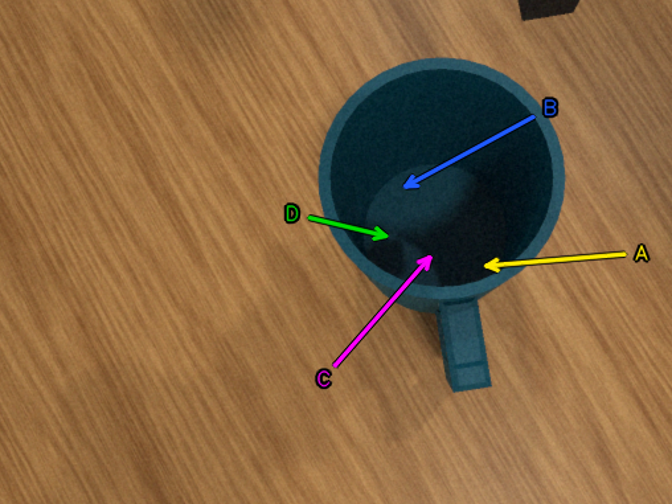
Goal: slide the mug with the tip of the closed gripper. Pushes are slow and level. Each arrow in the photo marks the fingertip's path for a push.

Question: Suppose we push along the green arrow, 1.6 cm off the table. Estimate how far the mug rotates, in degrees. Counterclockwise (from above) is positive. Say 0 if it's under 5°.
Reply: 0
